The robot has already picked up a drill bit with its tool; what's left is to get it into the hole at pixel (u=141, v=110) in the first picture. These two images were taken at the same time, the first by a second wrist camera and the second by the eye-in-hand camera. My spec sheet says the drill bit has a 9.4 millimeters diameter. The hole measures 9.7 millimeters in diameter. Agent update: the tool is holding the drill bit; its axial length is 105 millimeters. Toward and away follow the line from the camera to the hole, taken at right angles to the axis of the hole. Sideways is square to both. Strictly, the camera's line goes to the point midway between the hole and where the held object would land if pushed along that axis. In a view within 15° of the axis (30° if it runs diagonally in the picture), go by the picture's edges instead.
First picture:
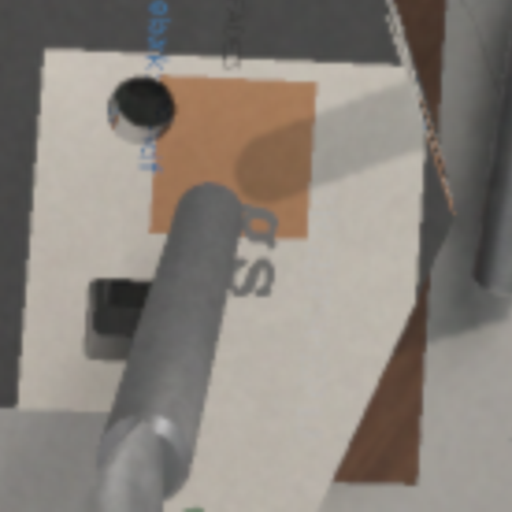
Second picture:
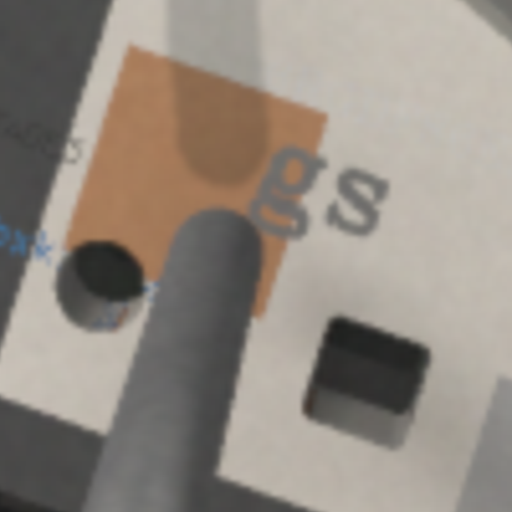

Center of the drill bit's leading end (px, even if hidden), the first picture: (210, 212)
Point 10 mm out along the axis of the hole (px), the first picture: (128, 137)
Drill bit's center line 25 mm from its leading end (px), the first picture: (180, 325)
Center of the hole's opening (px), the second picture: (100, 286)
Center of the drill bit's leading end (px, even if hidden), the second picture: (218, 249)
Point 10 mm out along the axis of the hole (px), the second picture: (71, 337)
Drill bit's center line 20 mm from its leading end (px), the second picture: (185, 369)
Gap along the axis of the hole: 6.8 mm
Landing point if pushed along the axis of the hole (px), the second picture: (232, 217)
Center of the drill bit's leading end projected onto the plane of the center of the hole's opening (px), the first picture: (215, 191)

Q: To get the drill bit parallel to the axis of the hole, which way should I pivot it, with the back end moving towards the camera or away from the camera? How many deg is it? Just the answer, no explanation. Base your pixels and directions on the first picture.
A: 5° towards

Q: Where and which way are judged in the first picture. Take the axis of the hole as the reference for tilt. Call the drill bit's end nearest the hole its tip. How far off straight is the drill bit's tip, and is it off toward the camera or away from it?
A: 5°, toward the camera

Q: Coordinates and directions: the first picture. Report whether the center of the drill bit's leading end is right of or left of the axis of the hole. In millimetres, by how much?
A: 13.8 mm right

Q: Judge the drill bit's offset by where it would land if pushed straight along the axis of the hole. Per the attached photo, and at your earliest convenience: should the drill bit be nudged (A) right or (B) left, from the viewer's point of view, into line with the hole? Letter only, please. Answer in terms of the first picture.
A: B

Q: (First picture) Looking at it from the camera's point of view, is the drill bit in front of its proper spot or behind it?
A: behind

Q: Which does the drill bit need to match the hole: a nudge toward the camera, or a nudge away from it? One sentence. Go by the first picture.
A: It needs a nudge toward the camera.
